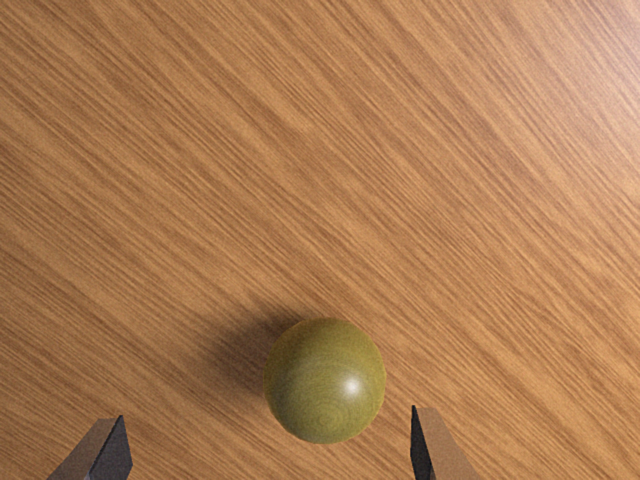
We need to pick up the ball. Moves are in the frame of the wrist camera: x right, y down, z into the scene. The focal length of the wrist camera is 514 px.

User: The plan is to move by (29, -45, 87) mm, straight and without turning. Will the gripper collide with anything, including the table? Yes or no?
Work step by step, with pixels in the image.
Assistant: Path of the gripper's tip: (269, 435) to (358, 250)
Height above the table: 142 mm to 46 mm
Nothing is in the way.
Answer: No
